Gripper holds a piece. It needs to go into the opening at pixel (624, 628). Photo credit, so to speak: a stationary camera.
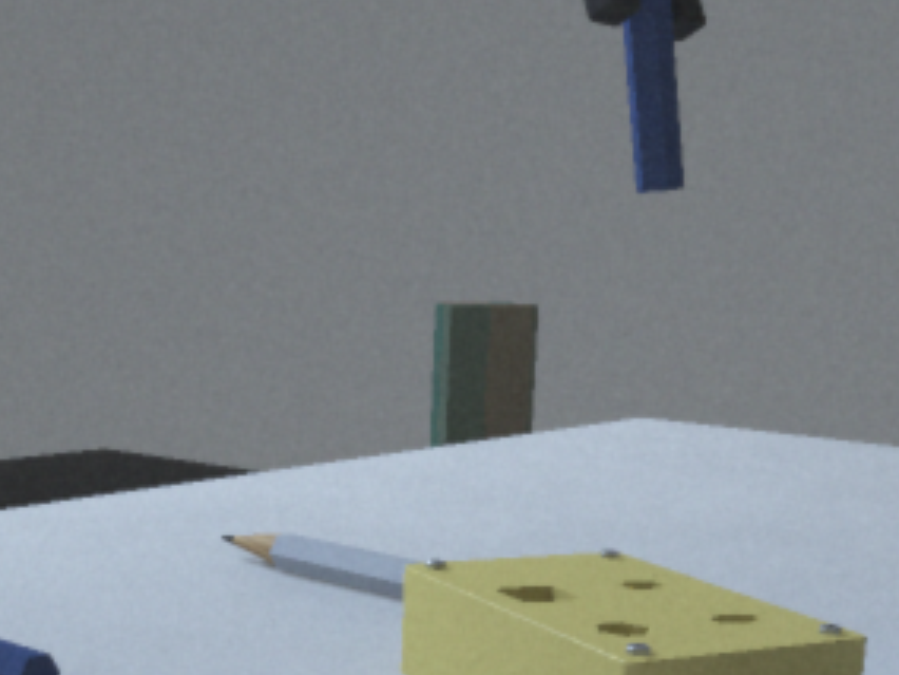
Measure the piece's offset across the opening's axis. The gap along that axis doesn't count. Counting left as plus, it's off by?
-1 mm
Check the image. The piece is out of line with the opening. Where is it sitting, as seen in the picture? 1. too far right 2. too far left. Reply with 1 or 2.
1
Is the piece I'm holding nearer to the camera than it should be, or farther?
It's farther than it should be.
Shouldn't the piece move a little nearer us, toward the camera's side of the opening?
Yes
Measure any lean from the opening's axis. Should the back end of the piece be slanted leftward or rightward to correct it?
It should be slanted rightward.
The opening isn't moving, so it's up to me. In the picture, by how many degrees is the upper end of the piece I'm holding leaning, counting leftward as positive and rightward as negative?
8.8°
